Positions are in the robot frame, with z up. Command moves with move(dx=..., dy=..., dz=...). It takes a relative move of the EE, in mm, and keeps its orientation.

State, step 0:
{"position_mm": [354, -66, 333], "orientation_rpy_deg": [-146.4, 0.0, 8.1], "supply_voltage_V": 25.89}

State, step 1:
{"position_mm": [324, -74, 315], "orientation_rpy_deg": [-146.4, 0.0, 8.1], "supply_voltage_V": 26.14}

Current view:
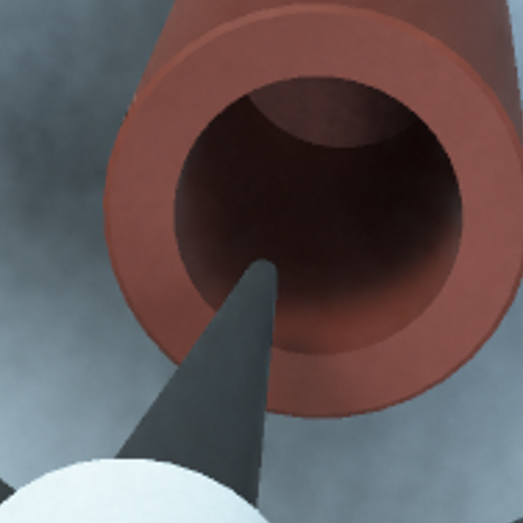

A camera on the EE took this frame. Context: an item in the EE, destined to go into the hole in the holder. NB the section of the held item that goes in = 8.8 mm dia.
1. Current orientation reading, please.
[-146.4, 0.0, 8.1]

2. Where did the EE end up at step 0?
[354, -66, 333]

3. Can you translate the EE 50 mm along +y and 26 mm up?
move(dx=0, dy=50, dz=26)
